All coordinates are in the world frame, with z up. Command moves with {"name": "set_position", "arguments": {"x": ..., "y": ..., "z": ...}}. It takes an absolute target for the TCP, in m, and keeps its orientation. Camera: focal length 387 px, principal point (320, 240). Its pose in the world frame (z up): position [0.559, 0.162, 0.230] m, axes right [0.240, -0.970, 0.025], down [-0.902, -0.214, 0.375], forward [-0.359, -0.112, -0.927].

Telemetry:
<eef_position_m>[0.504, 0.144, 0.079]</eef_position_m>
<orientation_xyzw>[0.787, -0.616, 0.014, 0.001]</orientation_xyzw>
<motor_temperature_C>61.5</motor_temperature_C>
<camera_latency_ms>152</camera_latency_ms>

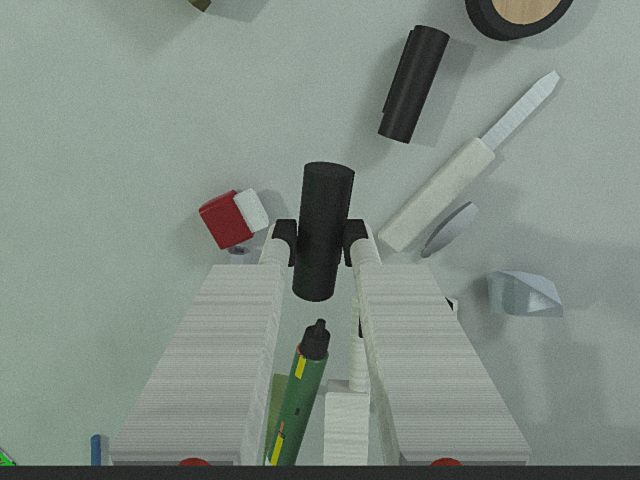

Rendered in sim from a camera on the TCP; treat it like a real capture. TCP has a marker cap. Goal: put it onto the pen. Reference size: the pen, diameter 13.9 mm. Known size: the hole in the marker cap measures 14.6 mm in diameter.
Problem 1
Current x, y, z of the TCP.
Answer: [0.504, 0.144, 0.079]
